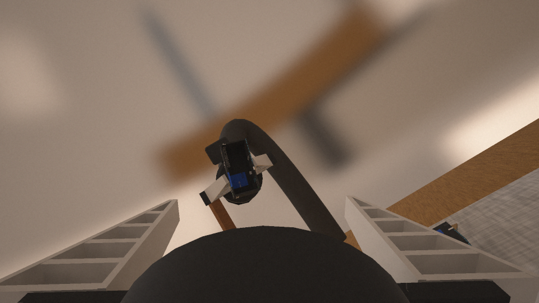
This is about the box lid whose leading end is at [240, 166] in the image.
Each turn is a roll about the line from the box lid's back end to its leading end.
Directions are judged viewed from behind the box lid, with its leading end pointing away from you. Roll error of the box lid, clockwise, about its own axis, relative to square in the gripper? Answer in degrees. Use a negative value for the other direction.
-16

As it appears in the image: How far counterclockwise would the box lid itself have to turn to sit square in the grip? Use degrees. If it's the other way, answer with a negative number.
+16

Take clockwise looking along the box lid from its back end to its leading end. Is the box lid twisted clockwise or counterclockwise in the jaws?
counterclockwise

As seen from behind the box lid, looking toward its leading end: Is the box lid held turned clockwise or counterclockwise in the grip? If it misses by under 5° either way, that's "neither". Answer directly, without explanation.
counterclockwise
